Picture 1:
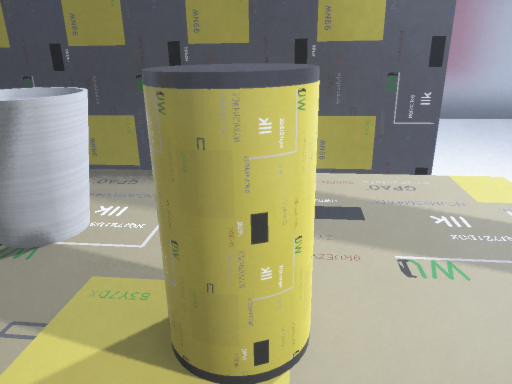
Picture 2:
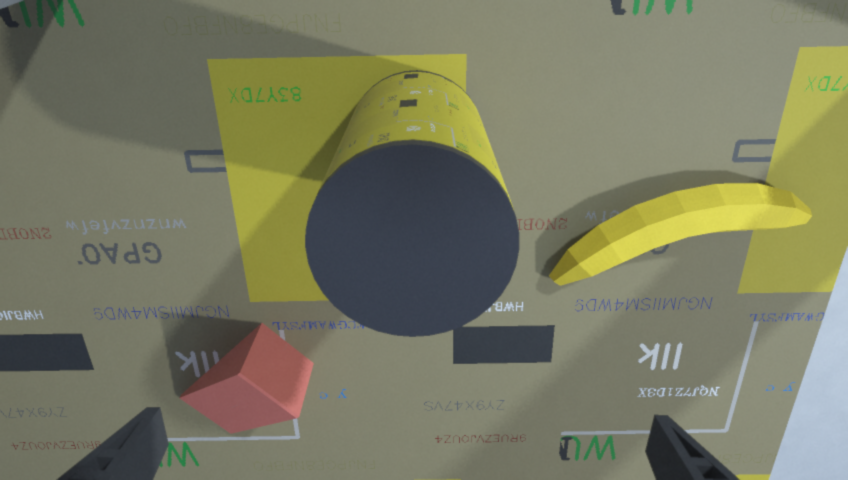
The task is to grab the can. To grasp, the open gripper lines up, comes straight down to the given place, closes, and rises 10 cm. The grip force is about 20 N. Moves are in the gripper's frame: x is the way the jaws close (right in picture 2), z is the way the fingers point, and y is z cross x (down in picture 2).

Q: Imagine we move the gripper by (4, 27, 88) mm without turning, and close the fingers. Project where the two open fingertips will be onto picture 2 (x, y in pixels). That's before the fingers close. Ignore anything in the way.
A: (288, 303) and (558, 308)

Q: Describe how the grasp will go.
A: It slips out as the fingers close.

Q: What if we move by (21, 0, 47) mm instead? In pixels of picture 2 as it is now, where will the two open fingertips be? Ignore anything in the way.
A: (313, 300) and (665, 306)
